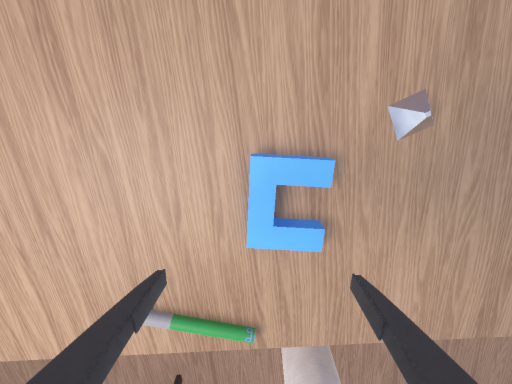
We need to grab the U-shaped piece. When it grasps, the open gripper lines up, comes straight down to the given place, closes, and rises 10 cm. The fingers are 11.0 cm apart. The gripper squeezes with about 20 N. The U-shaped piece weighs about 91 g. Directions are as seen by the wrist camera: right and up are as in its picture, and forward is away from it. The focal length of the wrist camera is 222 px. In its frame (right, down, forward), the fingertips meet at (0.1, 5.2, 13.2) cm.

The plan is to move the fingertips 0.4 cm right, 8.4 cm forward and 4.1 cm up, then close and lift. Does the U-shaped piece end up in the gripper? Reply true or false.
true

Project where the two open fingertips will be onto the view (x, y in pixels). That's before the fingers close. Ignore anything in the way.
(204, 201) and (317, 203)

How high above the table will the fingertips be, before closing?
1.3 cm
